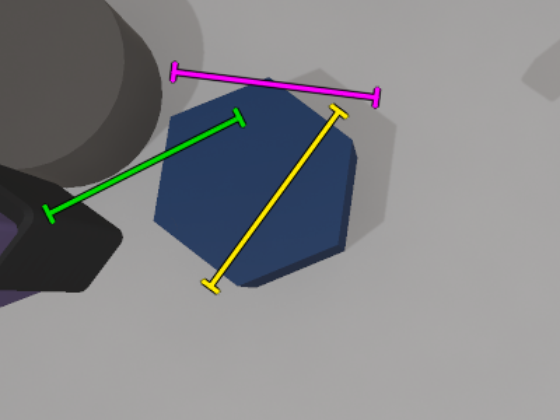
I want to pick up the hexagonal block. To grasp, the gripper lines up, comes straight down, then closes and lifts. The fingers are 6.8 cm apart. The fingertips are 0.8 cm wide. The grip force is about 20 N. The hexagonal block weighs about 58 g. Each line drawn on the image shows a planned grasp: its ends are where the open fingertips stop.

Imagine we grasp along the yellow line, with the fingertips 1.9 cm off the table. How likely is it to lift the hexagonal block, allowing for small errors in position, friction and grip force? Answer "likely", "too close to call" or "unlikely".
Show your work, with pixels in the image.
Open fingertips: [210, 286] and [338, 111]
Way in: clear.
The fingers overlap it by 0.5 cm from their tips.
Width at the pads: 5.6 cm
Once gripped, the pads press on it head-on.
Weight: about 58 g
Center of mass: [262, 187], 0.7 cm horizontally from the middle of where it's gripped
The pads can hold that.
Answer: likely
